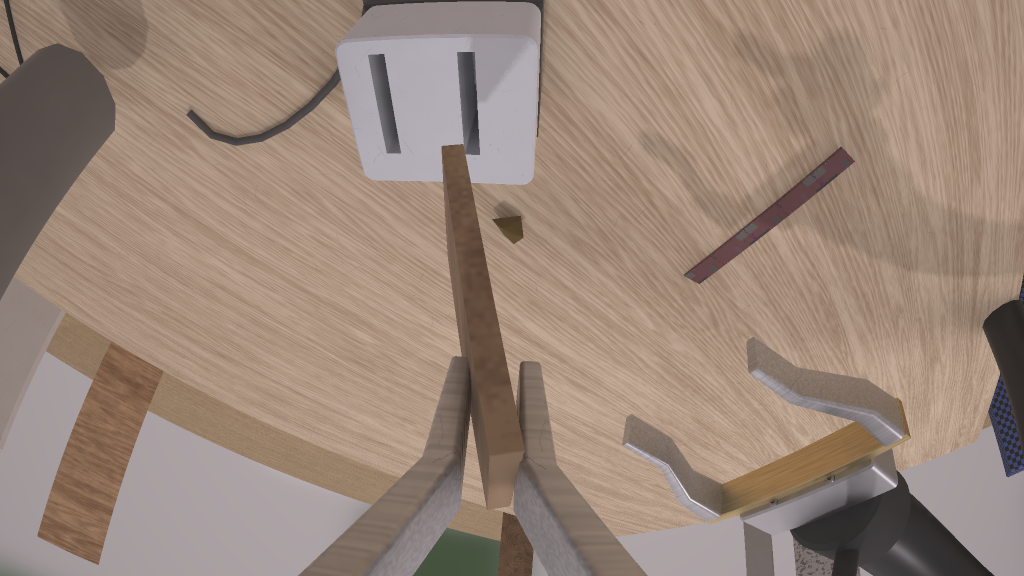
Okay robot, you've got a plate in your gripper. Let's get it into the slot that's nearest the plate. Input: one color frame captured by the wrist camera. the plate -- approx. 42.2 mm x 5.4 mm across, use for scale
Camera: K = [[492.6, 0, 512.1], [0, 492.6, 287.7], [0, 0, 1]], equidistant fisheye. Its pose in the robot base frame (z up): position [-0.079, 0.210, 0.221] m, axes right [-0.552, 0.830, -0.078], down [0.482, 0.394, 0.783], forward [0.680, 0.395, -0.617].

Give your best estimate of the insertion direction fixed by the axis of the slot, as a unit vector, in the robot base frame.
[0.00, 0.00, -1.00]

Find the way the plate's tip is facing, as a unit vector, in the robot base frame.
[0.12, -0.23, -0.97]

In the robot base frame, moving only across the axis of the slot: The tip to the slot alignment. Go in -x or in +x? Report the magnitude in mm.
0.7 mm +x

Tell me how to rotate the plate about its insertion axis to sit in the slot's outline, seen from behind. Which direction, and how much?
Counterclockwise, 3 degrees

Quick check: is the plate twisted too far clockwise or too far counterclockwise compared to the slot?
clockwise
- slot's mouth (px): (469, 106)
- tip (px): (454, 206)
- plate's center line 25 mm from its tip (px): (465, 277)
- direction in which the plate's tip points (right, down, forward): [-0.18, -0.79, 0.58]
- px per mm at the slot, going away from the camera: 2.4
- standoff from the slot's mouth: 51.1 mm
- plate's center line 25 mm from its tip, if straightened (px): (438, 276)
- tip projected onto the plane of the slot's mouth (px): (478, 109)
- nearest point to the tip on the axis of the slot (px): (442, 202)
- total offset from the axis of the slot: 3.5 mm
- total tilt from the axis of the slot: 15°
